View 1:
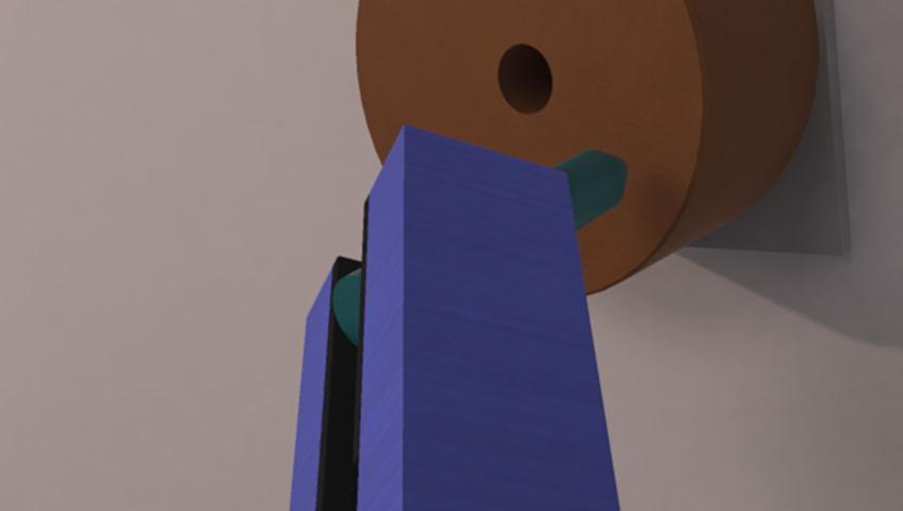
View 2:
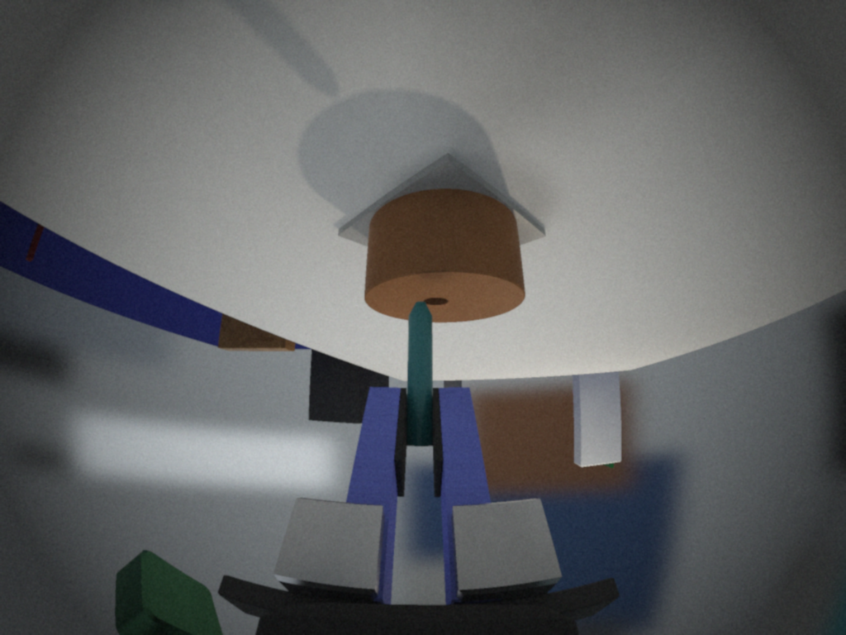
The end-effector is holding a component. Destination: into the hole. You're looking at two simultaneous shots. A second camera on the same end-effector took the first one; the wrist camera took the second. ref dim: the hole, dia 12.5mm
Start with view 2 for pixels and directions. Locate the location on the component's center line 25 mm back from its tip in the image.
[420, 363]

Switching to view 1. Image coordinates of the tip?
[615, 169]

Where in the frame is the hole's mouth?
[524, 79]

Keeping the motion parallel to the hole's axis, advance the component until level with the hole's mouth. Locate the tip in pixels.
[648, 155]

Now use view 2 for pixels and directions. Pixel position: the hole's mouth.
[435, 301]

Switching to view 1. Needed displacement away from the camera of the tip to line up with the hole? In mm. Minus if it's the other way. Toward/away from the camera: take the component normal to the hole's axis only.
20

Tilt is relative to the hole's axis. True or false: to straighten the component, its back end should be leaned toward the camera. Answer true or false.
false

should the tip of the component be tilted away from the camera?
no

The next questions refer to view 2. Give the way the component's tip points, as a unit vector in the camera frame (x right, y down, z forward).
[0.01, -0.94, 0.34]

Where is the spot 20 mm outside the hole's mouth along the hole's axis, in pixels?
[436, 341]

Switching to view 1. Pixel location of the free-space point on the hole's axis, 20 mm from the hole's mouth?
[446, 101]

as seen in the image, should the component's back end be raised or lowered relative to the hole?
it should be raised.

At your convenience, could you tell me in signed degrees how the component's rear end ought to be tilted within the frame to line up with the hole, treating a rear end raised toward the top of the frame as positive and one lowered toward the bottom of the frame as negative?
+4°

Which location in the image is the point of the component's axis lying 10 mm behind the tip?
[581, 189]

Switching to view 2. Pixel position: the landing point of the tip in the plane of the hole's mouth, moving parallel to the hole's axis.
[420, 282]

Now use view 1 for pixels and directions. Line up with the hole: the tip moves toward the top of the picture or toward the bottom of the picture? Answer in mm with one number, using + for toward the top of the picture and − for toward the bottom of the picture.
19

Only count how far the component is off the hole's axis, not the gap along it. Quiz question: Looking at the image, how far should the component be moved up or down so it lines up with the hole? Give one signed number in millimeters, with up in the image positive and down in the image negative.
+19 mm

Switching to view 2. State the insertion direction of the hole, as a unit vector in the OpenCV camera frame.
[0.00, -0.96, 0.26]

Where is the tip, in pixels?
[420, 303]
